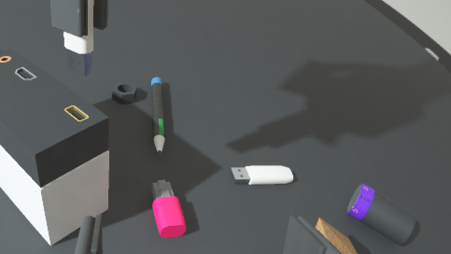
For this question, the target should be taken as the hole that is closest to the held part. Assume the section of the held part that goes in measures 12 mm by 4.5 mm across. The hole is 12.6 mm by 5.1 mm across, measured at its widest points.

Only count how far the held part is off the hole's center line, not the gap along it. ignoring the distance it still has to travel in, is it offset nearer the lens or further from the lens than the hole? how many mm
further from the lens, 3.2 mm
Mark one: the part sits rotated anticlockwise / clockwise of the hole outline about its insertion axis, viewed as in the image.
anticlockwise
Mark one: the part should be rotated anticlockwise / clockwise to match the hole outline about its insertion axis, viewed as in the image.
clockwise
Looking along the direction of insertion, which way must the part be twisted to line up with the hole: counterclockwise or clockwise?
clockwise
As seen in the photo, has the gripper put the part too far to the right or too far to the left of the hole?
It has put it too far to the right.
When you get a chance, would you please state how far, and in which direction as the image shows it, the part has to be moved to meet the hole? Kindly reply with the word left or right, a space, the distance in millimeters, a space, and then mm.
left 2.4 mm
